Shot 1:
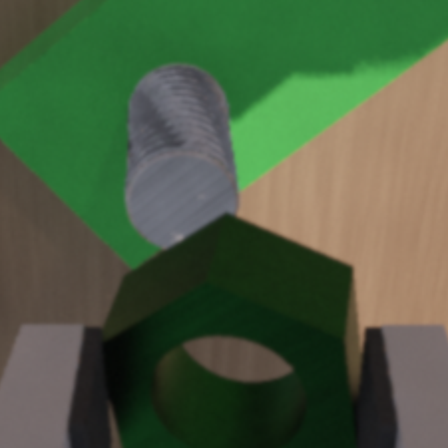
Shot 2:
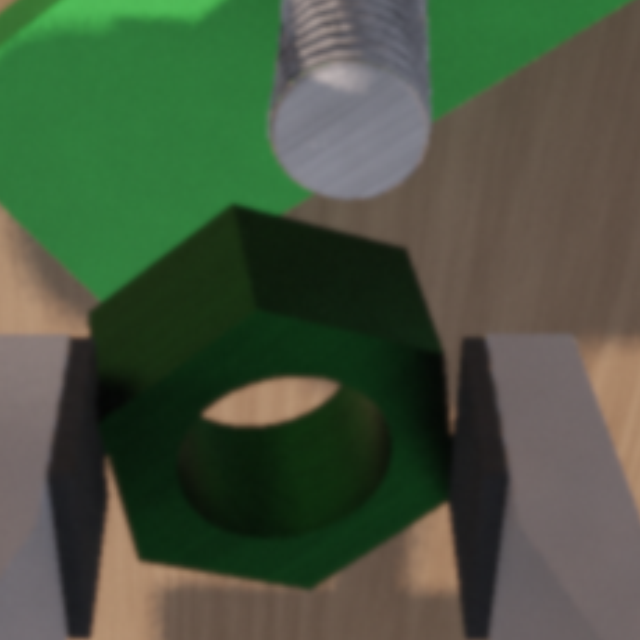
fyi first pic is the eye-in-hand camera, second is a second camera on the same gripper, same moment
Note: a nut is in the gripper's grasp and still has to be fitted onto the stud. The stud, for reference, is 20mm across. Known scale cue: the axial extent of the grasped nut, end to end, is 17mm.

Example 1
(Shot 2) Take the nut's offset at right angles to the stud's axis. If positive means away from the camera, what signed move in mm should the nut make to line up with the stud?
-2 mm
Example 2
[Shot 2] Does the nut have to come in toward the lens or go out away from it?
in
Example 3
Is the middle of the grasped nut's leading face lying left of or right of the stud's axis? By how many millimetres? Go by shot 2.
8 mm left
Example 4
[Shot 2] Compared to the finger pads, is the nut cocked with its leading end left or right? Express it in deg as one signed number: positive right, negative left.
-8.3
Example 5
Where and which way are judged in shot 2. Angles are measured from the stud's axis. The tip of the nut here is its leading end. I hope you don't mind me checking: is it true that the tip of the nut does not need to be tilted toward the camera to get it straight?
No
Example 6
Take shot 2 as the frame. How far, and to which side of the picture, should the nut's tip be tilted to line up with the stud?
11.6° to the right
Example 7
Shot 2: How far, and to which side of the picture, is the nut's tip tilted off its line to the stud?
11.6° to the left
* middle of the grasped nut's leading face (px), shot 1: (245, 324)
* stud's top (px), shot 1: (182, 204)
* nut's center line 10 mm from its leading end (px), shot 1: (235, 367)
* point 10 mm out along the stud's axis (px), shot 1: (184, 234)
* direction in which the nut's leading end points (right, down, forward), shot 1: [0.14, -0.61, 0.78]
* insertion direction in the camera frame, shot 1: [-0.06, -0.60, 0.80]
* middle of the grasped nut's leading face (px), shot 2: (260, 349)
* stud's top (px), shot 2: (349, 135)
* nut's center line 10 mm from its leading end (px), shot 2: (274, 413)
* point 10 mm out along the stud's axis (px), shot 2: (346, 182)
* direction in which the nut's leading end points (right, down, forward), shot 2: [-0.14, -0.64, 0.75]
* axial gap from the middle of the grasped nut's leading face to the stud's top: 38 mm
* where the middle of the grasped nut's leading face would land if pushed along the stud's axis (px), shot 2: (282, 144)
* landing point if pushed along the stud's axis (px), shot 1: (230, 195)
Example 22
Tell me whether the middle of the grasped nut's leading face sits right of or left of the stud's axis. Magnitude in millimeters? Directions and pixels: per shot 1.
8 mm right
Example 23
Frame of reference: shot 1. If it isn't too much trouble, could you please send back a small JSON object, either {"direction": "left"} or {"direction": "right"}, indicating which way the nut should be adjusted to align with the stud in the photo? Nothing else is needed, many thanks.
{"direction": "left"}
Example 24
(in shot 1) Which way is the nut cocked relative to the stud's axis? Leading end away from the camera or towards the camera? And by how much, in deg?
0.5 degrees towards
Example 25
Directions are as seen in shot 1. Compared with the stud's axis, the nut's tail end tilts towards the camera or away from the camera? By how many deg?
0.5 degrees away
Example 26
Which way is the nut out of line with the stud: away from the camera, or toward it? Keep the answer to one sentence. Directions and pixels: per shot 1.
It is out of line toward the camera.
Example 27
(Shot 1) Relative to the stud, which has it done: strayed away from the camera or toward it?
toward
